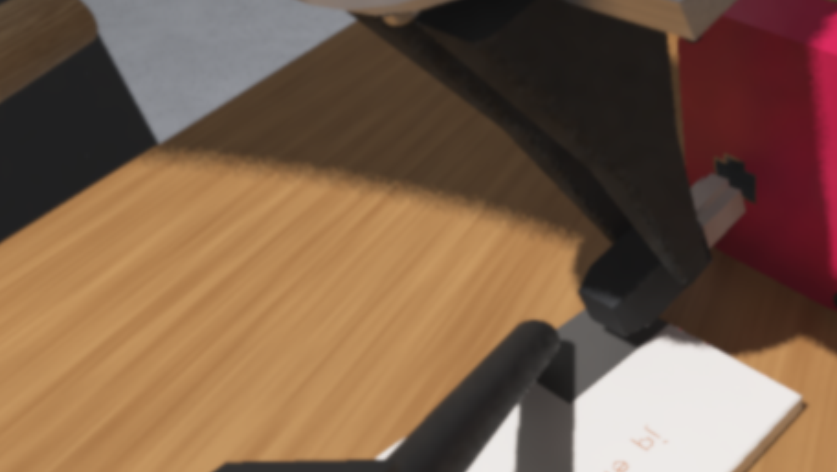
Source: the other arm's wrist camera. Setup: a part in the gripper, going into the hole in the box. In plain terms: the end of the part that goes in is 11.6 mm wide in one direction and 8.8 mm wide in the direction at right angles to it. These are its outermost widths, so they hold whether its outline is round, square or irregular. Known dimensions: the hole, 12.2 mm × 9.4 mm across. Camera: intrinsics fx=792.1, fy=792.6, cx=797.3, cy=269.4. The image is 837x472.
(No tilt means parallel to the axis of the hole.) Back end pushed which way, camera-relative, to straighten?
Toward the camera.

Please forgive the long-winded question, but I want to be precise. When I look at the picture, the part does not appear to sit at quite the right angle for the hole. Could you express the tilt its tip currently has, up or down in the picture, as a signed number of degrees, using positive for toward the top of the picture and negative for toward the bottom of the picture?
+10°

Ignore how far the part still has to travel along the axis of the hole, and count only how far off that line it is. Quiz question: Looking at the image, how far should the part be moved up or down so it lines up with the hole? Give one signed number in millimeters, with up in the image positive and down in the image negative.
+1.3 mm
